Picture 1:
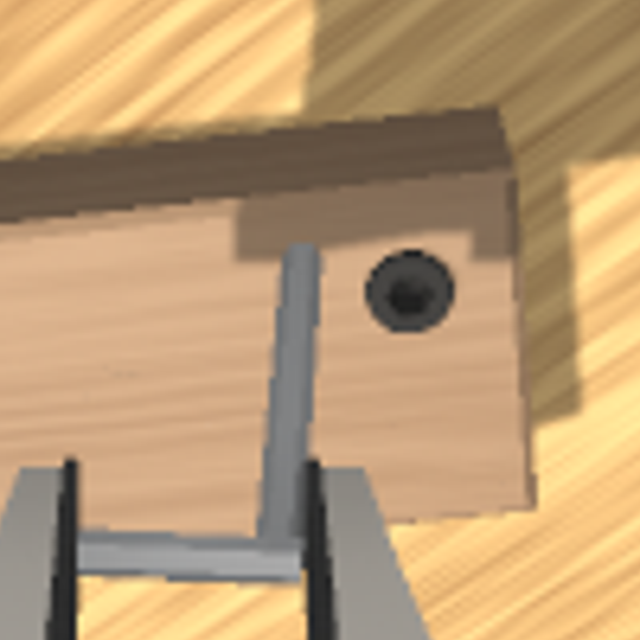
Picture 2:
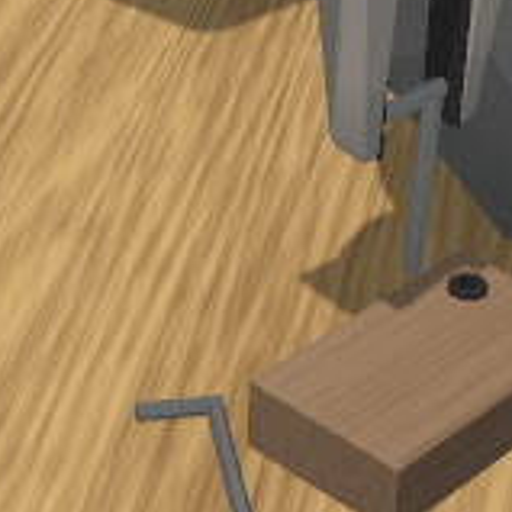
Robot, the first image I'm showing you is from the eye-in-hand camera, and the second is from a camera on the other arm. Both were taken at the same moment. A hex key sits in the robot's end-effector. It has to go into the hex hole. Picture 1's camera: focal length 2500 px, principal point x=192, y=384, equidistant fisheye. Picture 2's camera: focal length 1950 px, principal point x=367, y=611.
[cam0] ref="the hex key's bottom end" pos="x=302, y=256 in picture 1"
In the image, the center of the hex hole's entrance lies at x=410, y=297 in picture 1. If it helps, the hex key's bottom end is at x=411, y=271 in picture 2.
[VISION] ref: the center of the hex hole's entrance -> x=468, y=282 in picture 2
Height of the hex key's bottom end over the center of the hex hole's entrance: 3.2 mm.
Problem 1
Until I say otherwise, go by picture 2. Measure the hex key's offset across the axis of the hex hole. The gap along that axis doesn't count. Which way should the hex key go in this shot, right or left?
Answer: It should go right.
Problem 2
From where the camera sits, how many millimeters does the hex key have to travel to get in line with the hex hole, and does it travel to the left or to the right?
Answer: 10 mm, to the right
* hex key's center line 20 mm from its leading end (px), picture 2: x=422, y=179
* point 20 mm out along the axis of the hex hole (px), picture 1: x=431, y=418
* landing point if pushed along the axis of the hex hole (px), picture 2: x=409, y=287
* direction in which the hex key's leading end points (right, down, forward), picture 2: [-0.08, 0.61, 0.79]
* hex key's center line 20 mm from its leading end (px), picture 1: x=290, y=405
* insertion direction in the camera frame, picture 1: [0.00, -0.48, 0.88]
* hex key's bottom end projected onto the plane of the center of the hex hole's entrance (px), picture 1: x=300, y=239
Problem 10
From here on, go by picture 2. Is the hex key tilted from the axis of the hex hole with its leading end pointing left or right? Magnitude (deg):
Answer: left, 2°
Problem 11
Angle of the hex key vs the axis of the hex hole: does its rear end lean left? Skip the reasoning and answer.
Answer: no
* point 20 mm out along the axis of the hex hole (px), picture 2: x=479, y=181
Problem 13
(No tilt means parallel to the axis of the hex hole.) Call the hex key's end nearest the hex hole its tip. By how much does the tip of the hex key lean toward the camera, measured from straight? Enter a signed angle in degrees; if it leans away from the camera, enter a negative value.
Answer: -8°
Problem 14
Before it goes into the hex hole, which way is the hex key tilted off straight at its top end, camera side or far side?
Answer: Camera side
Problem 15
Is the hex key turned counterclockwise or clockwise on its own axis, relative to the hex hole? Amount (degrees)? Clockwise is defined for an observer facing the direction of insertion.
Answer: Can't tell exactly from this view: somewhere between 40° clockwise and 0°. I'd look again from closer, or from another side.
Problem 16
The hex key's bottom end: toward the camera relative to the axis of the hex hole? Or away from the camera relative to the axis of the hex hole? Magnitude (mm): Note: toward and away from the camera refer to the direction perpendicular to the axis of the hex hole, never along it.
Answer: toward, 3 mm
